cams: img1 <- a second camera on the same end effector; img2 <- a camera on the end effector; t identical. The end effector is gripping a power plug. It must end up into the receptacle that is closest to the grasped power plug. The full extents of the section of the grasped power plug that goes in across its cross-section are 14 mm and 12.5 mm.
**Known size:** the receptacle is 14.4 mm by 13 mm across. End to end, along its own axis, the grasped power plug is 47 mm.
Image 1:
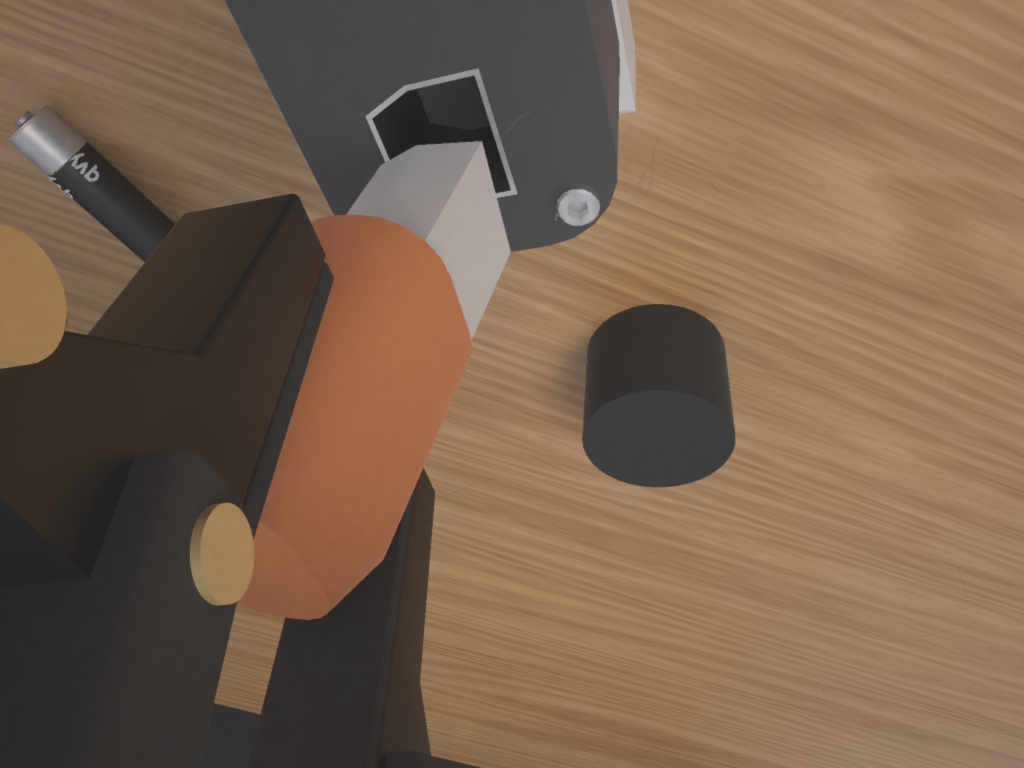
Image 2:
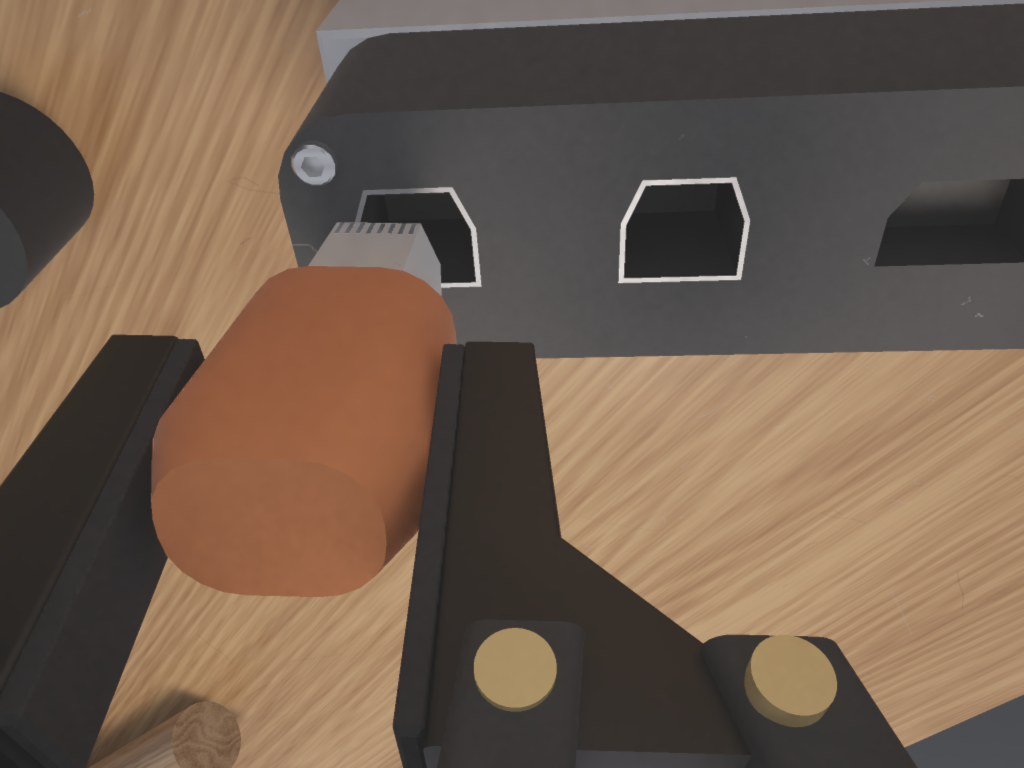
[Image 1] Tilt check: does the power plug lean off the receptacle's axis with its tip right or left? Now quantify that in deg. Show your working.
Tip at [445, 200]
30 mm back along its center line: [334, 393]
If it were straight, that would be at [388, 395]
The difference has a component of 52.5 px left
At about 11.76 px/mm, that's 52.5 / 11.76 = 4.5 mm
Its rear end leans asin(4.5 / 30) = 9° that way, so its tip points right
Answer: right, 9°
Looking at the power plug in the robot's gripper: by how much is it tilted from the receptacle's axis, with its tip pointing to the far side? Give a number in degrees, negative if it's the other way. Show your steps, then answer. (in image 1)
Tip at [445, 200]
30 mm back along its center line: [334, 393]
If it were straight, that would be at [388, 395]
The difference has a component of 17.2 px to the far side
At about 7.48 px/mm, that's 17.2 / 7.48 = 2.3 mm
Its rear end leans asin(2.3 / 30) = 4° that way, so its tip points to the near side
Answer: -4
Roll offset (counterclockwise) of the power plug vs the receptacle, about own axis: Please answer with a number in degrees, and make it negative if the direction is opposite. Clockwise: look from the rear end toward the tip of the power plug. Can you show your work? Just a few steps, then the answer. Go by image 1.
Across its tip, its midline runs from [395, 202] to [497, 198]
Matched to the receptacle, that would run from [396, 204] to [496, 195]
So it's rolled about 3° clockwise
Answer: -3
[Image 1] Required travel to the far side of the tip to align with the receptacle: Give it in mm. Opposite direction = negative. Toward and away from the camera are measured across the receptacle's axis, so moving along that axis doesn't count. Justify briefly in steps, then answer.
Image 1: tip at [445, 200], receptacle at [440, 147]
Image 2: tip at [383, 272], receptacle at [415, 240]
Let g be the gap along the axis, d the offset away from image 1's camera, and s the offset to the right in image 1
s ≈ 2.3 mm
In image 1 it looks 5.2 mm out along the axis: 0.52 g + 0.85 d - 0.02 s = 5.2
In image 2 it looks 4.7 mm out along the axis: 0.51 g - 0.21 d + 0.83 s = 4.7
Solving: g = 6.4 mm, d = 2.3 mm
Answer: -2.3
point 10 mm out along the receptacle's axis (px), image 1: [424, 195]
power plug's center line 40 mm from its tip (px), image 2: [296, 470]
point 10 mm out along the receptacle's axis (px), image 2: [404, 283]
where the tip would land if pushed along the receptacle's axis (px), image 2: [391, 245]
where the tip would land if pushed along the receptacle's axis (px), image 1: [454, 169]
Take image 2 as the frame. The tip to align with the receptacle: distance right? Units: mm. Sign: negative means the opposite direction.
2.7
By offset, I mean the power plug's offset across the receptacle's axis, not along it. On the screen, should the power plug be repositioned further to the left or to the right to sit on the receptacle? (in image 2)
It should be repositioned further to the right.
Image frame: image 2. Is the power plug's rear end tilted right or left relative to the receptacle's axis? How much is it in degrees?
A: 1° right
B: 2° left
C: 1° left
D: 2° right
B
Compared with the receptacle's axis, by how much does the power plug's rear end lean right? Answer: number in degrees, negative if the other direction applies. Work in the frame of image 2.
-2
